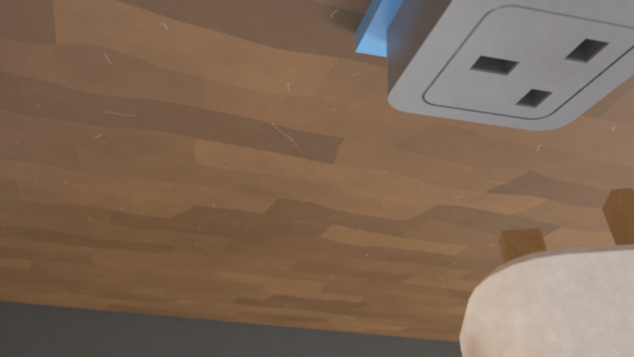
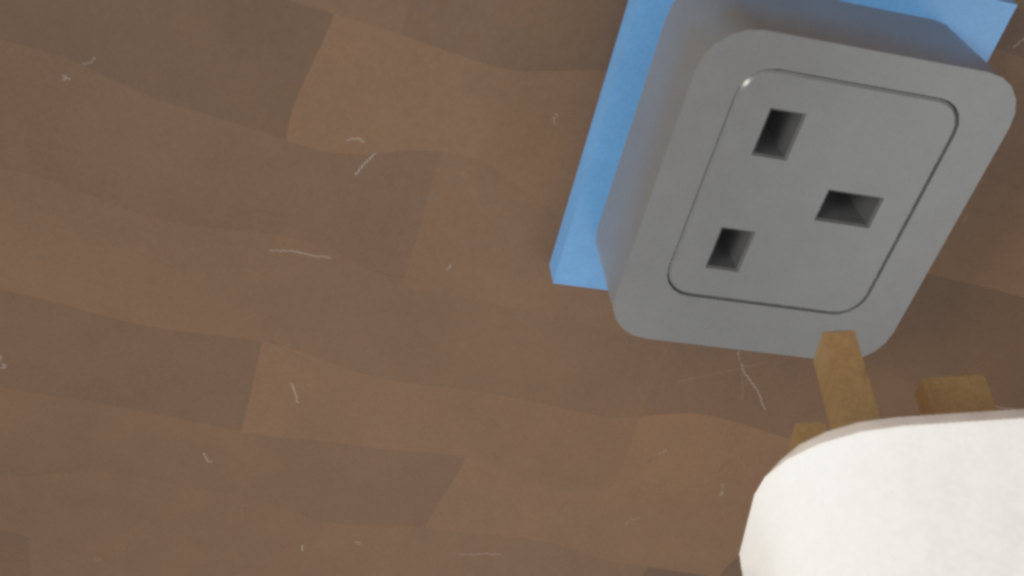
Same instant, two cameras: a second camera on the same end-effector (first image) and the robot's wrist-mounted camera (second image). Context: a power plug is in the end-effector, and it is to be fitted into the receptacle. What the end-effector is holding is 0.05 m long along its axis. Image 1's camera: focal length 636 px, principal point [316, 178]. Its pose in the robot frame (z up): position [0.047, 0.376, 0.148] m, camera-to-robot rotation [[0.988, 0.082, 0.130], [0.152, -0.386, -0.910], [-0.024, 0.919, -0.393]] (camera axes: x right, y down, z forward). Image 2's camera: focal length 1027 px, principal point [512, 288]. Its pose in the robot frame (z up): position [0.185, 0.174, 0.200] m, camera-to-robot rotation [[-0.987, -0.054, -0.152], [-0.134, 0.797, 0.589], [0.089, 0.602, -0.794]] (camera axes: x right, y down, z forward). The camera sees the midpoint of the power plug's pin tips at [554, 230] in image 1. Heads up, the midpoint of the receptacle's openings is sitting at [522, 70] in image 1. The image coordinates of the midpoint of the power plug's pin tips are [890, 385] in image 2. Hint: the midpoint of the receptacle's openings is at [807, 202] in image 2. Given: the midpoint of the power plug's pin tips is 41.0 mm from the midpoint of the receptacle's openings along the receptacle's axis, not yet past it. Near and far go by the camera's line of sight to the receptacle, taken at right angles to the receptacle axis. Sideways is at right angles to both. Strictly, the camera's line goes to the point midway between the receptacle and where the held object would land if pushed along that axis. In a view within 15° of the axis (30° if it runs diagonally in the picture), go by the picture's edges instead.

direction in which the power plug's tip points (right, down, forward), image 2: [-0.03, -0.79, 0.61]
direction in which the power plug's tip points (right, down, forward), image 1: [-0.03, -0.79, 0.61]
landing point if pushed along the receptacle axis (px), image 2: [795, 216]
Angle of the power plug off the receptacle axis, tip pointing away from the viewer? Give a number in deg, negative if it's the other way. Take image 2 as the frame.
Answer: -11
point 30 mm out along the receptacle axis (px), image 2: [875, 317]
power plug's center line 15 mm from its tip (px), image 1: [574, 295]
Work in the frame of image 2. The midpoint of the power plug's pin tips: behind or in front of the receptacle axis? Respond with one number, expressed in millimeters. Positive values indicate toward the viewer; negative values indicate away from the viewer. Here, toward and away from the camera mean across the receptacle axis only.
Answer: -1.2
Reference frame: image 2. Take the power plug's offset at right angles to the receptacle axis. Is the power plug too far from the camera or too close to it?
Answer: Too far from the camera, by 1.2 mm.
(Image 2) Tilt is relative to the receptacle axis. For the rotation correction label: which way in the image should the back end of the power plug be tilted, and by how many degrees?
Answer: Right, 11°
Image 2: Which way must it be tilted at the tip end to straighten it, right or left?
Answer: left
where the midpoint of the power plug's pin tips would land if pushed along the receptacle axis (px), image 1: [533, 64]
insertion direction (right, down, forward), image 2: [-0.09, -0.60, 0.79]
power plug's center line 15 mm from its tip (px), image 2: [921, 488]
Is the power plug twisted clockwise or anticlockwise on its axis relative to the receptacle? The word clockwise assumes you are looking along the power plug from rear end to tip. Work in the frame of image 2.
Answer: anticlockwise
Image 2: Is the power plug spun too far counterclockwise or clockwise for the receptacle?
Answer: Counterclockwise
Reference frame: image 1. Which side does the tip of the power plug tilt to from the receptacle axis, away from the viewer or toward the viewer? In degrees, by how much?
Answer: away, 13°
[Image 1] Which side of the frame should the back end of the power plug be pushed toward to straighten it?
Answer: Left
